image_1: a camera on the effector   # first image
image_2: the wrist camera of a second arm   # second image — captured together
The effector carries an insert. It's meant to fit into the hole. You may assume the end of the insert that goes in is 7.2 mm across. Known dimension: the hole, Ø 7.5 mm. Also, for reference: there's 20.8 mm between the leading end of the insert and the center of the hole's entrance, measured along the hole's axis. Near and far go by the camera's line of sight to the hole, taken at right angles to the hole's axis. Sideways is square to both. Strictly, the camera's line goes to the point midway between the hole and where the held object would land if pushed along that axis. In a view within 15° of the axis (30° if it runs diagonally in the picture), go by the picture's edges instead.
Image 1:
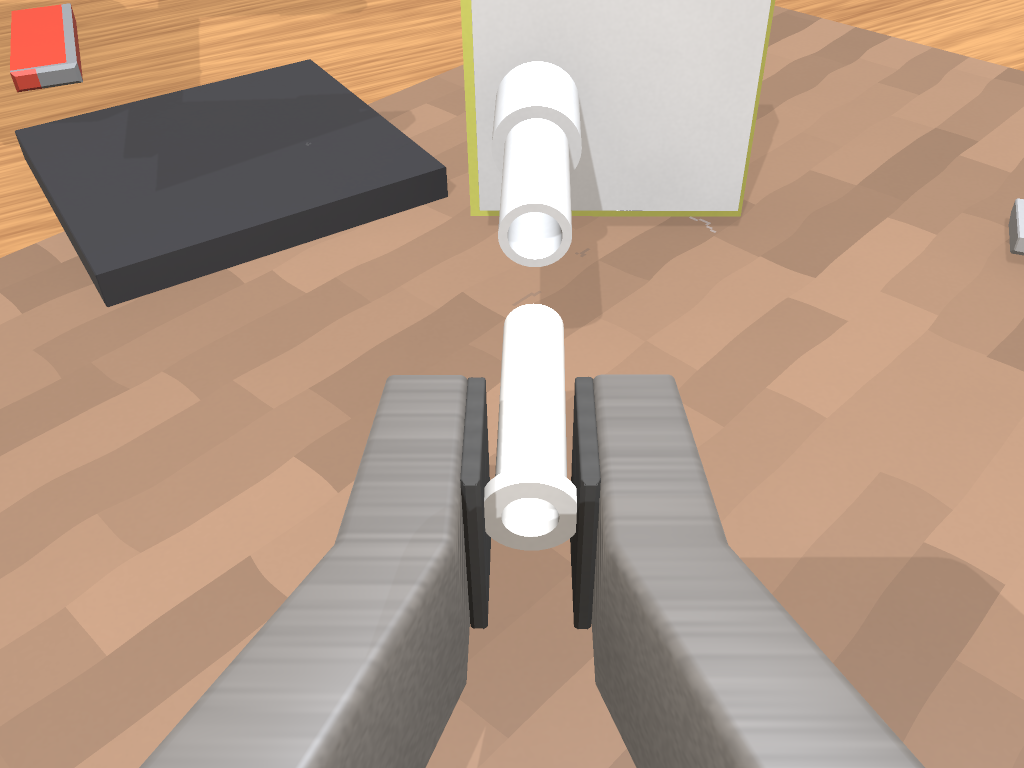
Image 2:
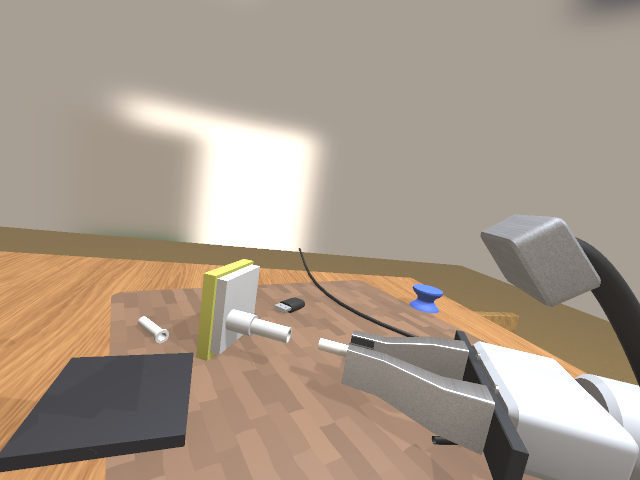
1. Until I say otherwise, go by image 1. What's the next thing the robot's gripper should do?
It's lined up and straight, so push it straight in.

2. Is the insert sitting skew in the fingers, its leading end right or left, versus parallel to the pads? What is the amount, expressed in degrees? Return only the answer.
right, 1 degree
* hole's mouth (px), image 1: [534, 236]
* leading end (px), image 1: [533, 328]
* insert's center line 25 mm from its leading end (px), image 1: [531, 480]
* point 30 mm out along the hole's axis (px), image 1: [532, 379]
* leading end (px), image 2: [319, 343]
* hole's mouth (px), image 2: [289, 335]
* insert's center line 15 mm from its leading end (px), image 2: [342, 350]
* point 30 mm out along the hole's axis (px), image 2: [333, 347]
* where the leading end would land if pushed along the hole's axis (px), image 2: [289, 335]
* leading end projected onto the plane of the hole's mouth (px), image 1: [535, 235]
